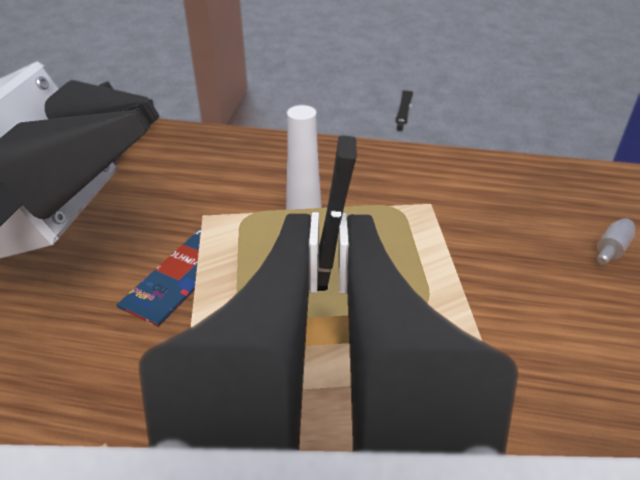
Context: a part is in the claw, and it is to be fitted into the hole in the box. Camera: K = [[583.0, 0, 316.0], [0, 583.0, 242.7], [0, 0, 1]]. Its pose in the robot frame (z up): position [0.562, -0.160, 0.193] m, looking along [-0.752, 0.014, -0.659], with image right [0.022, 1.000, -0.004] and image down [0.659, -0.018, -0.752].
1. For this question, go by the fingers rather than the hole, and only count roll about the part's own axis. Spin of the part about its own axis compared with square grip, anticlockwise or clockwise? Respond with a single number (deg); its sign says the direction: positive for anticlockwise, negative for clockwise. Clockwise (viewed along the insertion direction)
0

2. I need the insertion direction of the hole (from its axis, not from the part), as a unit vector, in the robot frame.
[0.00, 0.00, -1.00]

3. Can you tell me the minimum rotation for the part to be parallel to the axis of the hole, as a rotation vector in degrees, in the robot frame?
[6, -8, 0]

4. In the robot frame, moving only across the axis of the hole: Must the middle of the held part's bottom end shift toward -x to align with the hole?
Yes

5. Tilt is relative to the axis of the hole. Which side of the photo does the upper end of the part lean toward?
The right.

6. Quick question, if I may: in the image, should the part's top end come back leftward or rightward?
It should come back 7° leftward.

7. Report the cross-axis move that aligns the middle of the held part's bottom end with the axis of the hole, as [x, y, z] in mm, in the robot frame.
[-5.6, -0.2, 0.0]

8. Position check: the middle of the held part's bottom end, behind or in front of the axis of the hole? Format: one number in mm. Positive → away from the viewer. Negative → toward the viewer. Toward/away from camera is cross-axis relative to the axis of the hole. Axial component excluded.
-5.6

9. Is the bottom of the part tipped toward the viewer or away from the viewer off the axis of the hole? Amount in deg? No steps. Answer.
8° away

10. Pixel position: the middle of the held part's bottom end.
(321, 279)

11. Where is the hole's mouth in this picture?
(319, 285)

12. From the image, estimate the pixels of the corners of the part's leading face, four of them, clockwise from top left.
(314, 273), (328, 274), (328, 286), (313, 285)

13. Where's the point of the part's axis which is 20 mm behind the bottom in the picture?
(330, 234)

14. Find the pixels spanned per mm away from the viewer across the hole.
2.4

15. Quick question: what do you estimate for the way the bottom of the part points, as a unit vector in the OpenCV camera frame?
[-0.11, 0.65, 0.76]

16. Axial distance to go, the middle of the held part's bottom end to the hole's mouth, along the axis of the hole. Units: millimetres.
7.9 mm

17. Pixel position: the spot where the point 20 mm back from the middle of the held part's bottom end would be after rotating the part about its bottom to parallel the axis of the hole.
(321, 226)

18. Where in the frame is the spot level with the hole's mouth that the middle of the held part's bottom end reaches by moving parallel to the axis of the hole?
(321, 298)
